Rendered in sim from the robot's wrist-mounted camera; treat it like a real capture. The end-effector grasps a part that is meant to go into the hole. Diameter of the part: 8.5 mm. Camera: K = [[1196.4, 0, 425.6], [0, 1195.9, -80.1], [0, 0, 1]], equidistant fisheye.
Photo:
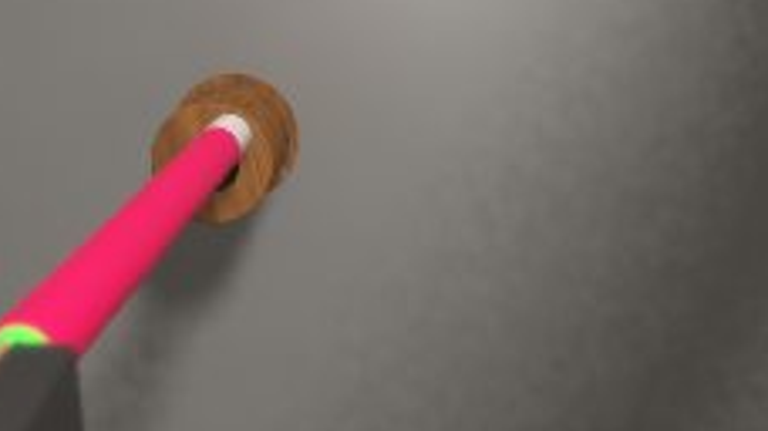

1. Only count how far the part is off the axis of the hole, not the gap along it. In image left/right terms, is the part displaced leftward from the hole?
No

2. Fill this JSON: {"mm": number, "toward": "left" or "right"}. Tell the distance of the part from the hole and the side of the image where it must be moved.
{"mm": 4.5, "toward": "left"}

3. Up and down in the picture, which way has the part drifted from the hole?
Up

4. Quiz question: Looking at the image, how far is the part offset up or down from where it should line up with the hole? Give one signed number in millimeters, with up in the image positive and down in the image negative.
+6.4 mm
